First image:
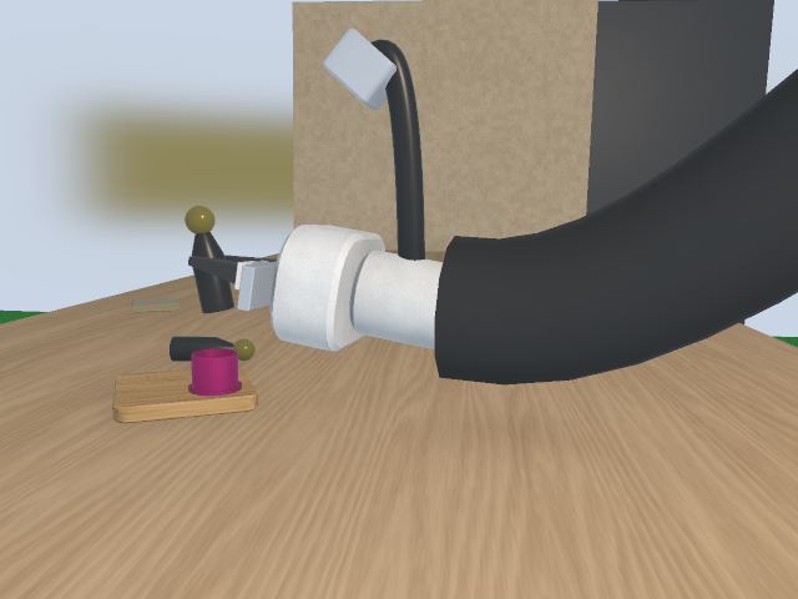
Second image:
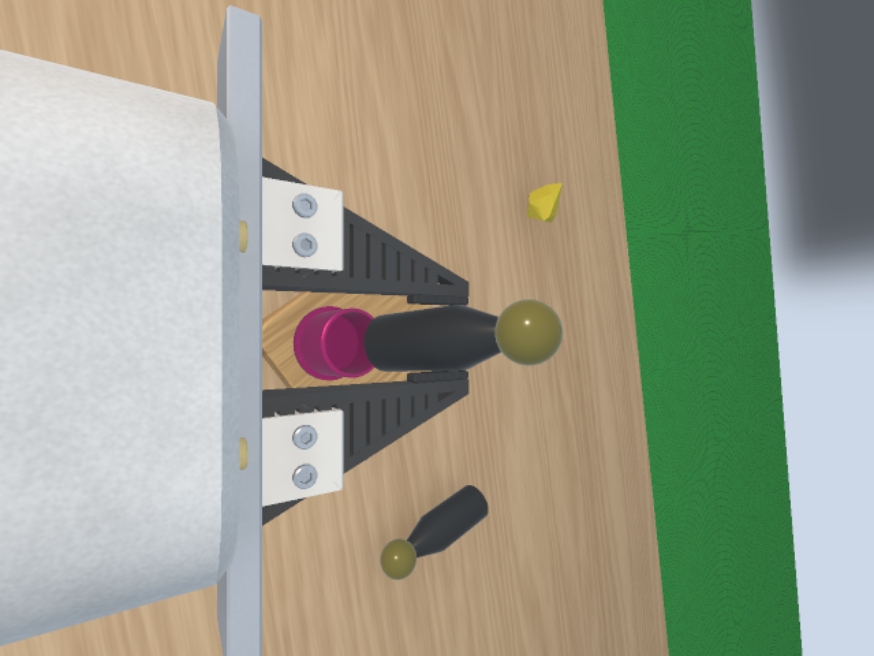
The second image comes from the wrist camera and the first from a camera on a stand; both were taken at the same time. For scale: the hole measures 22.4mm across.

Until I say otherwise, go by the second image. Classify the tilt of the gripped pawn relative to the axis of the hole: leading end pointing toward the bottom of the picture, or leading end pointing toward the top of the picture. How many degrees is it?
2.5 degrees down

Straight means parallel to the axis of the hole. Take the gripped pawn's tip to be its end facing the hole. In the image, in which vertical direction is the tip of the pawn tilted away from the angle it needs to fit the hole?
Down

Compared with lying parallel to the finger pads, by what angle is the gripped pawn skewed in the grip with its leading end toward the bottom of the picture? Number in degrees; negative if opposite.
4.2

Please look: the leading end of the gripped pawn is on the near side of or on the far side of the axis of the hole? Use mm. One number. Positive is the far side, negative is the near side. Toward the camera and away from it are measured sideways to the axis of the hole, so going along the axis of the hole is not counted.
-2.9

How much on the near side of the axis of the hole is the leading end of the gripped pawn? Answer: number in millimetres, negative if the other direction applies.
2.9

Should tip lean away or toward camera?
away

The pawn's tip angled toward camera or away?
toward
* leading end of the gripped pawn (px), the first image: [218, 310]
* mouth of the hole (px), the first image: [214, 353]
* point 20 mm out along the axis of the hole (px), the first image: [213, 317]
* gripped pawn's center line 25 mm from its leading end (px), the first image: [209, 265]
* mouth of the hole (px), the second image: [354, 342]
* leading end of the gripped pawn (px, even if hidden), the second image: [385, 343]
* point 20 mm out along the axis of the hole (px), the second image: [385, 342]
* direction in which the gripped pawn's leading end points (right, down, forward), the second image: [-0.77, 0.07, 0.63]
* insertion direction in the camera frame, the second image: [-0.65, 0.03, 0.76]
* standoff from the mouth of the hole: 24.3 mm
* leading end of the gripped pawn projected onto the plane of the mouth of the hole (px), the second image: [347, 343]
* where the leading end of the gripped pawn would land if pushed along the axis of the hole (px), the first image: [219, 353]
